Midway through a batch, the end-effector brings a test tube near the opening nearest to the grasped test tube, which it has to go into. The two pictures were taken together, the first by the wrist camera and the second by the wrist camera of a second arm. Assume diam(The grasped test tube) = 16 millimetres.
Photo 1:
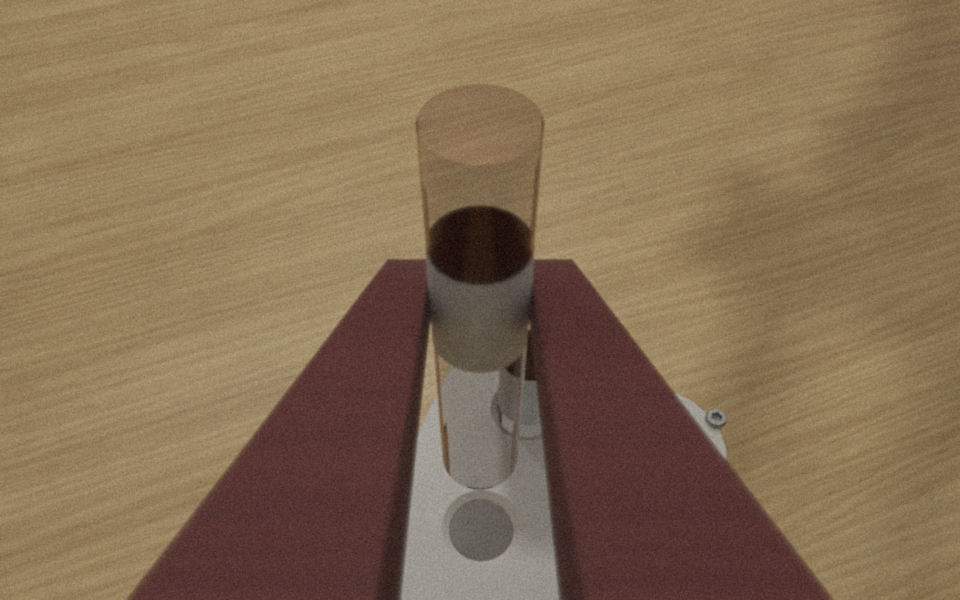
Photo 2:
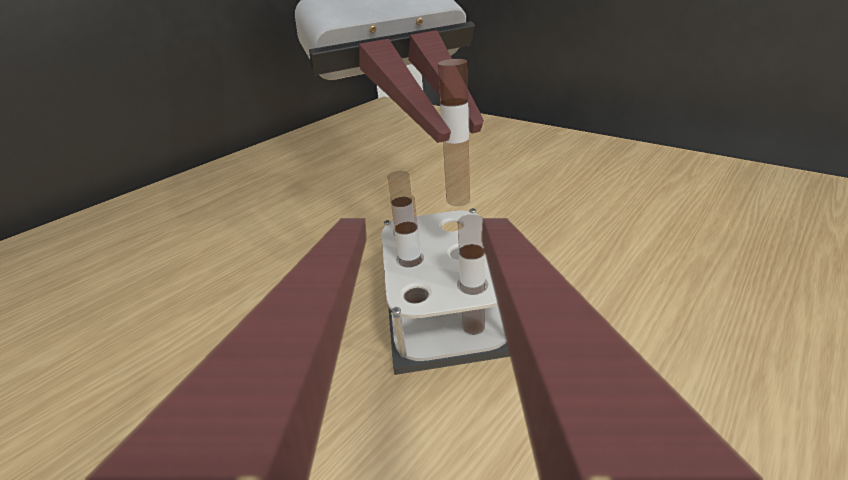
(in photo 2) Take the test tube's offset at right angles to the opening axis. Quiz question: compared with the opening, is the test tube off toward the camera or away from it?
Away from it
